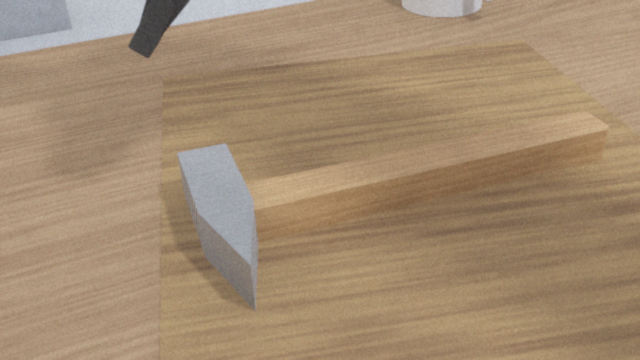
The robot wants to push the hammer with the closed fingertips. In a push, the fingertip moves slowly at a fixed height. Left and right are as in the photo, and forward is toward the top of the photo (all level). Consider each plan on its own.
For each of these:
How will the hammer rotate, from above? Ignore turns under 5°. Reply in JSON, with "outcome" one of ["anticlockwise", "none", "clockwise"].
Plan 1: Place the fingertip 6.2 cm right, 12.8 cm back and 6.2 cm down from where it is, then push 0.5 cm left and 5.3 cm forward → {"outcome": "none"}
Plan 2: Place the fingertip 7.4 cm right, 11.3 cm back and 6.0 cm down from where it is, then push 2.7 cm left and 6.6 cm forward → {"outcome": "none"}
